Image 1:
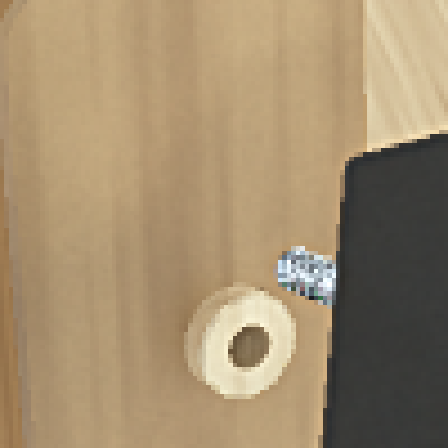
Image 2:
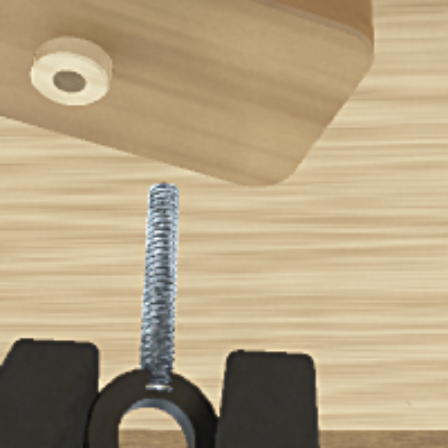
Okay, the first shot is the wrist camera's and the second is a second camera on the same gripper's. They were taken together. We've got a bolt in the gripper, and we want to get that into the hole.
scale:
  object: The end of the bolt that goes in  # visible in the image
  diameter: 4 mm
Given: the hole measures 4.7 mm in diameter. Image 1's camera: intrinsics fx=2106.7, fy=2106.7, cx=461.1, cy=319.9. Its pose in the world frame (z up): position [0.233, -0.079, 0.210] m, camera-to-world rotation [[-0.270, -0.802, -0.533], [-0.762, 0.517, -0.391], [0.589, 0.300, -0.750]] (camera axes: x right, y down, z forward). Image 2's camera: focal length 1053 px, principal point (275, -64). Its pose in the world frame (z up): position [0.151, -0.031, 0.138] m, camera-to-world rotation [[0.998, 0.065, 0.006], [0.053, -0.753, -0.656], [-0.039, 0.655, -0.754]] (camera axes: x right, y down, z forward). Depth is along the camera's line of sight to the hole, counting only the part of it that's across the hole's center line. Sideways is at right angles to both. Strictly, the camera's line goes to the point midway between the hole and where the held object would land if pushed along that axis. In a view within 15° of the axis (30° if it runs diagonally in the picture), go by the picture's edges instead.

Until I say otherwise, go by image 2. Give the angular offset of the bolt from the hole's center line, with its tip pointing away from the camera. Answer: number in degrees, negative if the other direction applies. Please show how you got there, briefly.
If it were straight, the bolt would be seen about 55° from end-on
It's seen about 56° from end-on
Its rear end leans 56 - 55 = 1° farther from the camera, so its tip points closer to the camera
Answer: -1

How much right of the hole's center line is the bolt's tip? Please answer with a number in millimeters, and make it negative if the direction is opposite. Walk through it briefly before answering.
Tip at (164, 189), hole at (69, 81)
Gap along the axis ≈ 16.6 mm
Pushed straight in, it lands at (178, 90)
Its miss has a component of 108.5 px right
Scale that way ≈ 7.23 px/mm
Offset = 108.5 / 7.23 = 15.0 mm
Answer: +15.0

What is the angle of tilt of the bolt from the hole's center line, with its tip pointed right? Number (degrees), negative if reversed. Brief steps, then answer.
Tip at (164, 189)
30 mm back along its center line: (154, 430)
If it were straight, that would be at (130, 426)
The difference has a component of 24.0 px right
At about 9.39 px/mm, that's 24.0 / 9.39 = 2.6 mm
Its rear end leans asin(2.6 / 30) = 5° that way, so its tip points left
Answer: -5
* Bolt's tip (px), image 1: (292, 268)
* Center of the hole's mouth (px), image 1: (249, 347)
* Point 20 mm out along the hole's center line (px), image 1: (361, 414)
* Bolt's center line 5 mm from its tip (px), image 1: (322, 280)
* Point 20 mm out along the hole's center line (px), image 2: (39, 203)
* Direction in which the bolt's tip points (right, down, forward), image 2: [-0.04, -0.68, 0.73]
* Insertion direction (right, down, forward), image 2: [0.04, -0.66, 0.75]
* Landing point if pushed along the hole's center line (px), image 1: (201, 219)

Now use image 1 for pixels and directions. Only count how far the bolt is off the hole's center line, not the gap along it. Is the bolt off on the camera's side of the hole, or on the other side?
the camera's side

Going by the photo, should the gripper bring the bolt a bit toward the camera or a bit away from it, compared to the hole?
A bit away from the camera, 12.6 mm.
